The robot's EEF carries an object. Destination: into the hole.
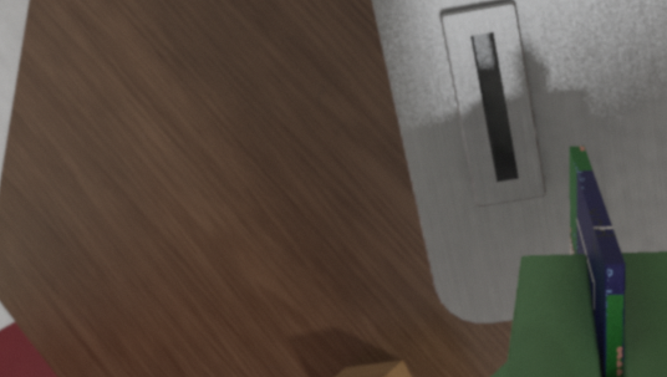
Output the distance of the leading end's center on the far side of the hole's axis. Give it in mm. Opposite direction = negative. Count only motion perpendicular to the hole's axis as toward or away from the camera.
11.7
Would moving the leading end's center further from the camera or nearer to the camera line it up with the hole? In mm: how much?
11.7 mm nearer
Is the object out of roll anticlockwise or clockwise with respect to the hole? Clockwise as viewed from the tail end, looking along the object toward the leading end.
clockwise
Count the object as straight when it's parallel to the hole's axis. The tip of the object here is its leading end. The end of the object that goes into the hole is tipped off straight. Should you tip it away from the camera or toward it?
away
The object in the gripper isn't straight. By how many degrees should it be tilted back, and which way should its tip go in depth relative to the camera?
1.7°, tip away from the camera
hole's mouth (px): (495, 109)
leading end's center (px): (577, 223)
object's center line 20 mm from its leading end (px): (597, 300)
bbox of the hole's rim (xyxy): [470, 31, 518, 182]
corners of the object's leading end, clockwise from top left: (568, 145), (584, 145), (584, 294), (570, 295)
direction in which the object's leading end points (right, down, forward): [0.01, -0.36, 0.93]
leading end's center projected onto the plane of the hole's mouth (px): (561, 164)
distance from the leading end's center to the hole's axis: 14.8 mm
